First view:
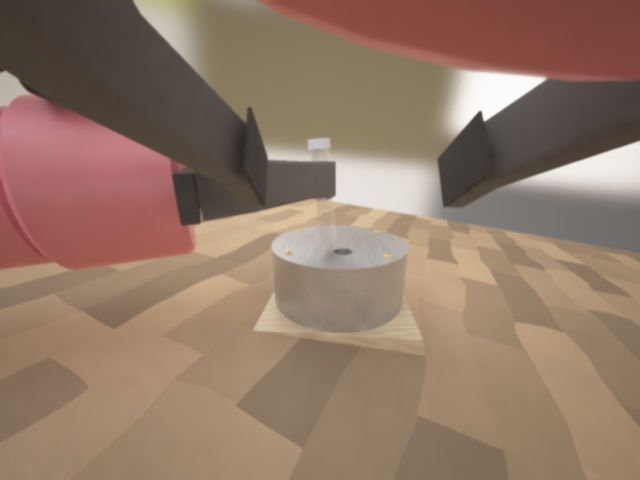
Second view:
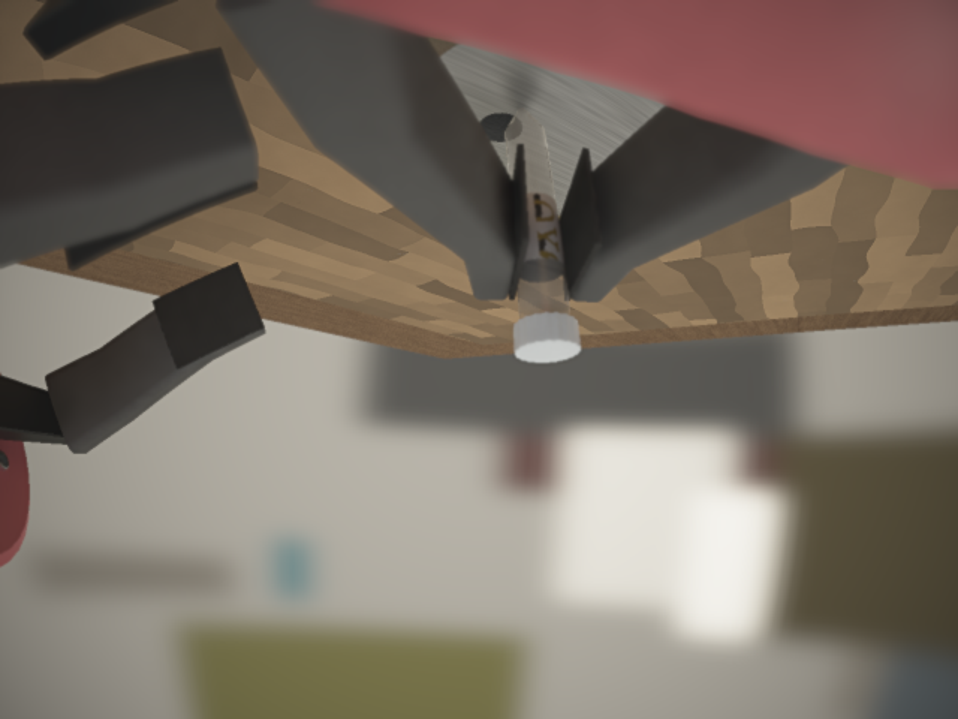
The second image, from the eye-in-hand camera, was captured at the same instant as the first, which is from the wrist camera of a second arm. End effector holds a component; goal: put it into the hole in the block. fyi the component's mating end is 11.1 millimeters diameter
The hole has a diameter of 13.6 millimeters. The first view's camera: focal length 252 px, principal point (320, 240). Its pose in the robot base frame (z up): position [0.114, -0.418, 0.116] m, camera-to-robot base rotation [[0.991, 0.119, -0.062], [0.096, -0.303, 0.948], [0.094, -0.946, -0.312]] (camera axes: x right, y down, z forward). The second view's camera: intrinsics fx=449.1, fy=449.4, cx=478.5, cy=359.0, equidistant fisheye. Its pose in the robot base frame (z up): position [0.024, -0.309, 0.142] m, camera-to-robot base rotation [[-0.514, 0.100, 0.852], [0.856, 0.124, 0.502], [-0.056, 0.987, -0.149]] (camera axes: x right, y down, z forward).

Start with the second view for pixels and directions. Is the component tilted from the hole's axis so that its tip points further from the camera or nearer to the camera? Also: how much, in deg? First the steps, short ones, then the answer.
If it were straight, the component would be seen about 45° from end-on
It's seen about 40° from end-on
Its tail end leans 45 - 40 = 5° nearer to the camera, so its tip points further from the camera
Answer: further, 5 deg

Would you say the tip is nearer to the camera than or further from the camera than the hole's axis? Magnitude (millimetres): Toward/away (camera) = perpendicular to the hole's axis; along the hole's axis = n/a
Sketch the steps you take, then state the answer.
The second view: tip at (522, 111), hole at (500, 127)
The first view: tip at (329, 250), hole at (342, 251)
Let g be the gap along the axis, d the offset away from the second view's camera, and s the offset to the right in the second view
s ≈ 6.6 mm
In the second view it looks -4.9 mm out along the axis: 0.73 g + 0.68 d - 0.02 s = -4.9
In the first view it looks -9.8 mm across the axis (right is positive): 0.81 d - 0.59 s = -9.8
Solving: g = 0.3 mm, d = -7.3 mm
Answer: nearer, 7.3 mm

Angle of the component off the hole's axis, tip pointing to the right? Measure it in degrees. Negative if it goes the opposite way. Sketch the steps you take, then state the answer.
Tip at (522, 111)
50 mm back along its center line: (538, 252)
If it were straight, that would be at (530, 261)
The difference has a component of 7.5 px to the right
At about 4.28 px/mm, that's 7.5 / 4.28 = 1.8 mm
Its tail end leans asin(1.8 / 50) = 2° that way, so its tip points to the left
Answer: -2
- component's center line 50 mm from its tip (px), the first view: (322, 178)
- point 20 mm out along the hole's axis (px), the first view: (343, 224)
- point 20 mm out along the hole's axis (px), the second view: (502, 178)
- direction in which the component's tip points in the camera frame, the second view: [-0.02, -0.95, 0.32]
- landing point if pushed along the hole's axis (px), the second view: (521, 110)
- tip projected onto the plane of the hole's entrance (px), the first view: (329, 250)

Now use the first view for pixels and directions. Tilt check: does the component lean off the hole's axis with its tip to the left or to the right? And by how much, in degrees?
right, 5 deg

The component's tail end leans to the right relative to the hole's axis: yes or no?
no
